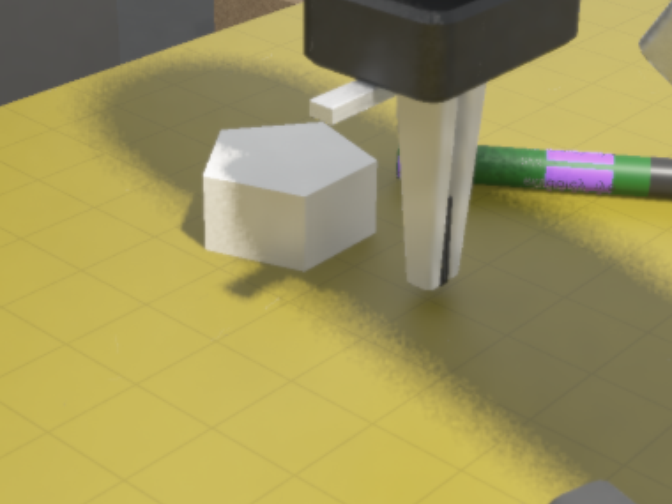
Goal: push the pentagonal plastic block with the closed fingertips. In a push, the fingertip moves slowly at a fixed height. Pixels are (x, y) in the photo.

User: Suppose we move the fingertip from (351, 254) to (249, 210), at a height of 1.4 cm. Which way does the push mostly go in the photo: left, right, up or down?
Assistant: left

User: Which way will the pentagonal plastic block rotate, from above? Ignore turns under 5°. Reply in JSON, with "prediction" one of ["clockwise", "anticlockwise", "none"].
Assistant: {"prediction": "clockwise"}
